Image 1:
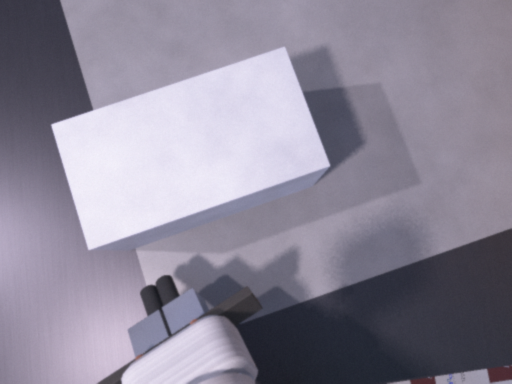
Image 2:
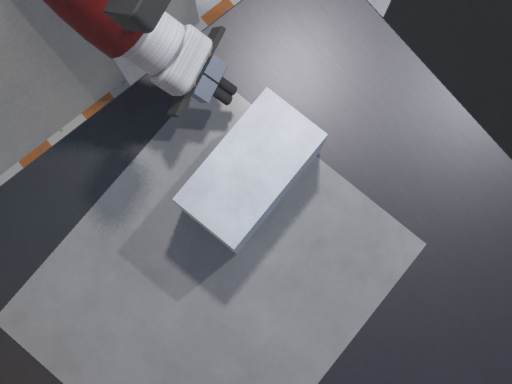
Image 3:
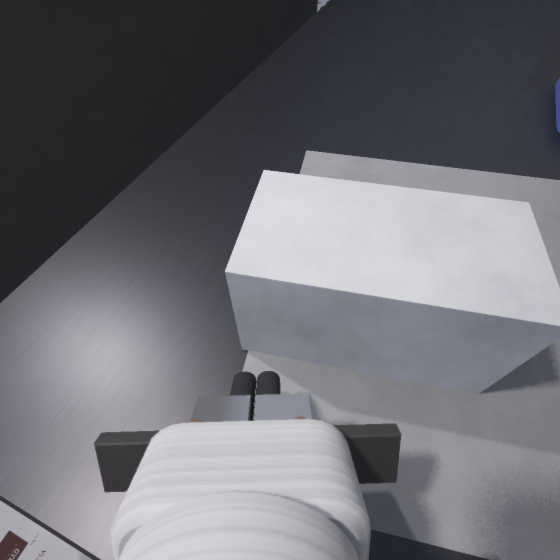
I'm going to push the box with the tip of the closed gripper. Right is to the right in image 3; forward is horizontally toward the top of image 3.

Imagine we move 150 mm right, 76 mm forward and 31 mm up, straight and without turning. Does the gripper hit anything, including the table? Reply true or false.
true

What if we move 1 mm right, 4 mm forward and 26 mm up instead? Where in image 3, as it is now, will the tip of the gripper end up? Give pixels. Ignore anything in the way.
(255, 347)

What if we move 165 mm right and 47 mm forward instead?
(552, 297)
